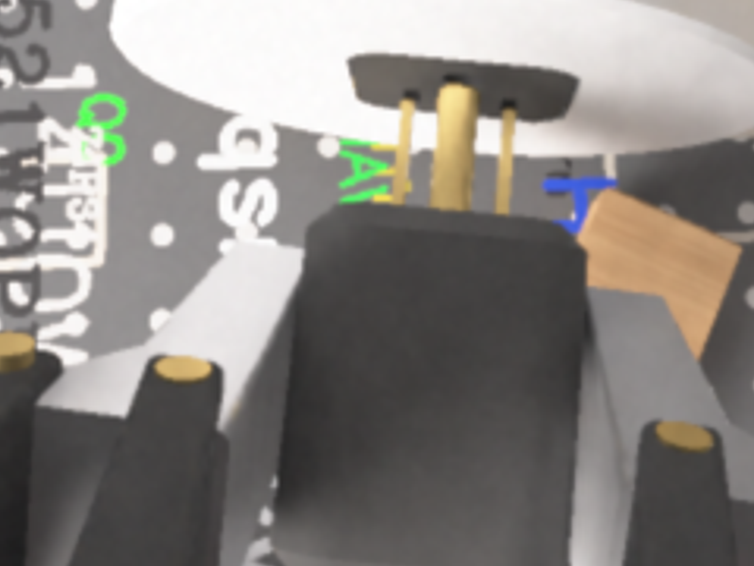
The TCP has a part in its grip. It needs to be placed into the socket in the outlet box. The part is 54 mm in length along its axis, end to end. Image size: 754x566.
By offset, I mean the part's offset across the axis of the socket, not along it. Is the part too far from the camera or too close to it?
Too close to the camera, by 5.2 mm.
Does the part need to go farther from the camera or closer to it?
Farther from the camera, by 5.2 mm.
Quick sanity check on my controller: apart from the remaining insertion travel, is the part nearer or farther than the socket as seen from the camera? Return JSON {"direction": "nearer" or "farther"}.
{"direction": "nearer"}
